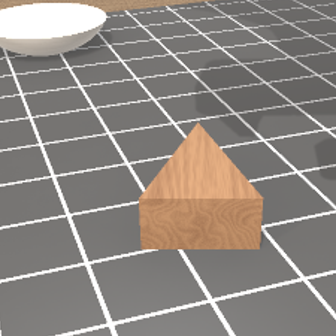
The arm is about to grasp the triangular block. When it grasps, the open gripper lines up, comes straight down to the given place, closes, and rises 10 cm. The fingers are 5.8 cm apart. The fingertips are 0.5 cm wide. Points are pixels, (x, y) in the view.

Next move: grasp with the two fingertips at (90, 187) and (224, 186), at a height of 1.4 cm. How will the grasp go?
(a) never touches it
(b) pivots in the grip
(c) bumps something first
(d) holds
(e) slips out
c
